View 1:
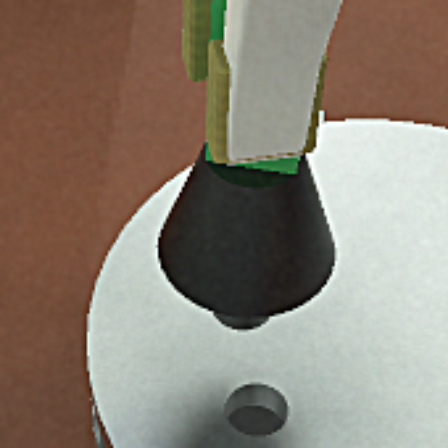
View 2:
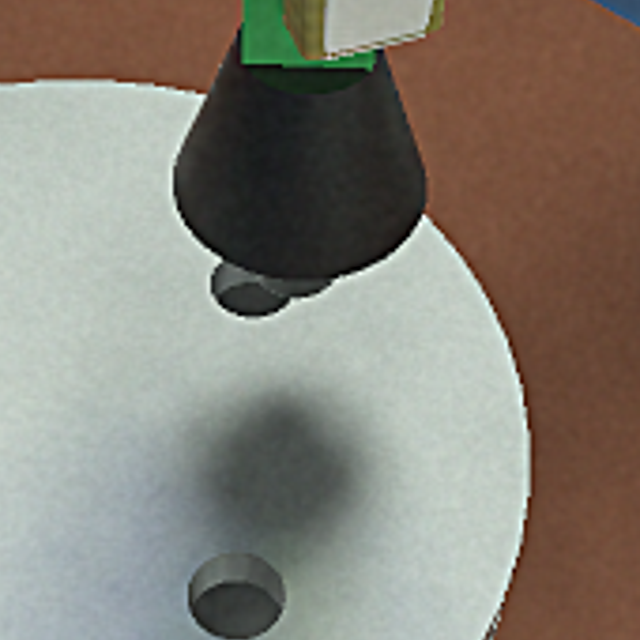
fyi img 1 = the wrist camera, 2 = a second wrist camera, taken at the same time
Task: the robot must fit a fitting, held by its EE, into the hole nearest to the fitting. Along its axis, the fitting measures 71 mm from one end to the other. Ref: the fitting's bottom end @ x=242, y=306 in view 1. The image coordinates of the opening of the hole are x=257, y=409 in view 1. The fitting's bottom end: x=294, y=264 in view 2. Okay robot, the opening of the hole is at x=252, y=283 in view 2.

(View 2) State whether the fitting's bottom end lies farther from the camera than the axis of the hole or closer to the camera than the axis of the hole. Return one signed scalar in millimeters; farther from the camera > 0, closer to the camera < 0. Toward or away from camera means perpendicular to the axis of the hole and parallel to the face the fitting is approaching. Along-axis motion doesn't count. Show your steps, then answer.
View 2: lower end at x=294, y=264, hole at x=252, y=283
View 1: lower end at x=242, y=306, hole at x=257, y=409
Let g be the gap along the axis, d the offset away from view 2's camera, and s the offset to the right in view 2
s ≈ 4.8 mm
In view 2 it looks 2.3 mm out along the axis: 0.62 g + 0.79 d - 0.01 s = 2.3
In view 1 it looks 16.1 mm out along the axis: 0.56 g - 0.83 d + 0.06 s = 16.1
Solving: g = 15.1 mm, d = -8.9 mm
Final answer: -8.9
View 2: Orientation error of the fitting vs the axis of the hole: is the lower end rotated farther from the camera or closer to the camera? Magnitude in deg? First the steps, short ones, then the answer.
If it were straight, the fitting would be seen about 39° from end-on
It's seen about 39° from end-on
Its top leans 39 - 39 = 0°
Final answer: 0 degrees
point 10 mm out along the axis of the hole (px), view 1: x=260, y=374
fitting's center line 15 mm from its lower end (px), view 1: x=246, y=244
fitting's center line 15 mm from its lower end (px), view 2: x=300, y=175
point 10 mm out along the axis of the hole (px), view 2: x=254, y=231
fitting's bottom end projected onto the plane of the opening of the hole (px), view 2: x=290, y=343
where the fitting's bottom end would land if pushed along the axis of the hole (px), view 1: x=237, y=362
